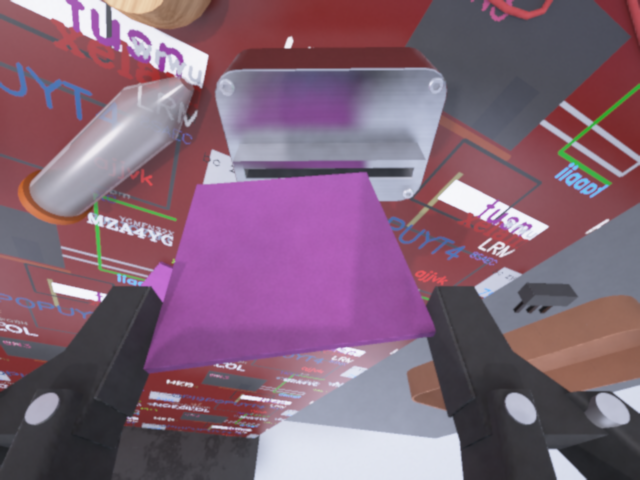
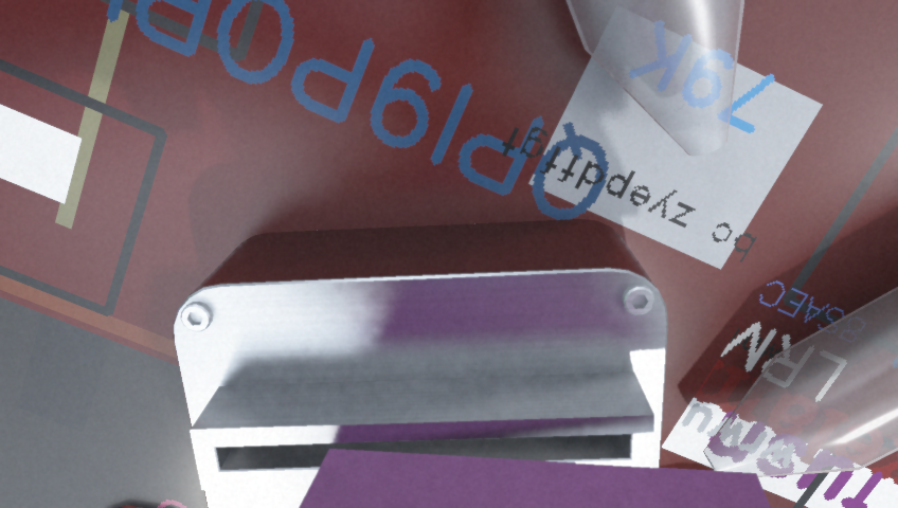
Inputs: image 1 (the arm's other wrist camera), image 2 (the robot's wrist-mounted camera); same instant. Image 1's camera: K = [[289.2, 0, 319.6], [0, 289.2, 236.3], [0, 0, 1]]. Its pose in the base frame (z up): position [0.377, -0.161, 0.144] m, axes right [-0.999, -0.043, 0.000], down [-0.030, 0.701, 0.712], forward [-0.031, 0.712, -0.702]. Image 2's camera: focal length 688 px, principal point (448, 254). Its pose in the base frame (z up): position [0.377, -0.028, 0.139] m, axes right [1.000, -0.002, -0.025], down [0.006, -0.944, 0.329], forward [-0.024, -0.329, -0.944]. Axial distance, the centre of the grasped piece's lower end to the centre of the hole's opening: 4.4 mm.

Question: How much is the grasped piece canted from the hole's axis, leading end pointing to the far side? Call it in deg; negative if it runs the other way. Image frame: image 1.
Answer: 1

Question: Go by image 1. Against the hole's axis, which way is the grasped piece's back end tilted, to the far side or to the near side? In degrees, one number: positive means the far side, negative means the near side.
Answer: -1

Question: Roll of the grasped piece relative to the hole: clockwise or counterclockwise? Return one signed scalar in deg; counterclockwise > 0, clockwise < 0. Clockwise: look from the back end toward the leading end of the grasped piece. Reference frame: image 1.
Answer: 0

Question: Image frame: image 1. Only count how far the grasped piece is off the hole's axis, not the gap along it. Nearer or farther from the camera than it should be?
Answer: farther

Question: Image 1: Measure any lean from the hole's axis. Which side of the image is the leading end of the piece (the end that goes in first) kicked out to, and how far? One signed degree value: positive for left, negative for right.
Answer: 7°

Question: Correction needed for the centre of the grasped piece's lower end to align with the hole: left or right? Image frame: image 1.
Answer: right
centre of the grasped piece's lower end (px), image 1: (284, 180)
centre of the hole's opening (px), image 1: (328, 173)
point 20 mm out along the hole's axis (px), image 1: (330, 205)
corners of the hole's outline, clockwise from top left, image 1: (243, 169), (414, 168), (412, 177), (245, 178)
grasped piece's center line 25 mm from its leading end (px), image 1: (287, 223)
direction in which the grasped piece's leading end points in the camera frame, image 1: [-0.13, -0.70, 0.70]
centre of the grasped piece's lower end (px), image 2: (532, 466)
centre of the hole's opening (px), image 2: (421, 453)
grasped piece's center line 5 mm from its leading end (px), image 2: (531, 486)
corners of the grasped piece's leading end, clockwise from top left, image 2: (332, 448), (753, 472), (751, 485), (333, 460)
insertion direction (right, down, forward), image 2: [0.03, -0.33, 0.94]
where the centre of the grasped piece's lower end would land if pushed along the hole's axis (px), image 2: (530, 449)
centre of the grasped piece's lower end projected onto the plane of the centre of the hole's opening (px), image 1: (285, 174)

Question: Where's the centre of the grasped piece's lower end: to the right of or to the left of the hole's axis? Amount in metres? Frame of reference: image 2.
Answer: 0.018 m right
